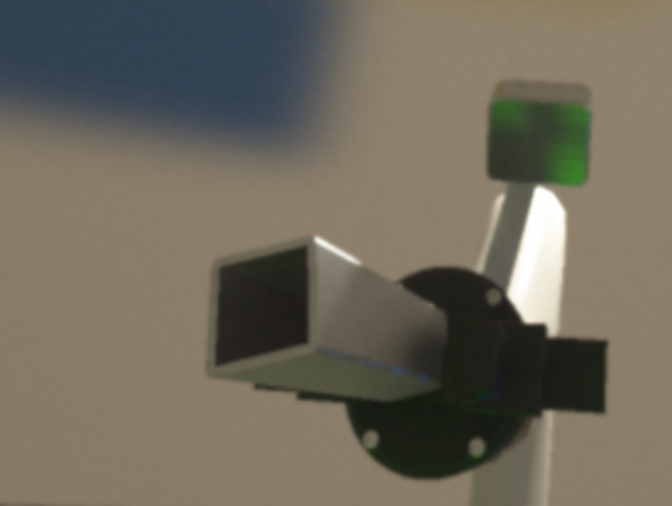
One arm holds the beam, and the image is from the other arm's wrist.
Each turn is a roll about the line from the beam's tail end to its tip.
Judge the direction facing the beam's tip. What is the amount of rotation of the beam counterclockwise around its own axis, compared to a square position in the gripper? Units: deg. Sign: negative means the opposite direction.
16

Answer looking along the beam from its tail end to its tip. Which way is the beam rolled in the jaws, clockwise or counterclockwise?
Clockwise

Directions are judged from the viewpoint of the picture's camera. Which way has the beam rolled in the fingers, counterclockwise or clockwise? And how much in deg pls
Counterclockwise, 16°

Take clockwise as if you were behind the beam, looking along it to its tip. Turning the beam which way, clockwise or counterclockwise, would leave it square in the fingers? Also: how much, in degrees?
Counterclockwise, 16°
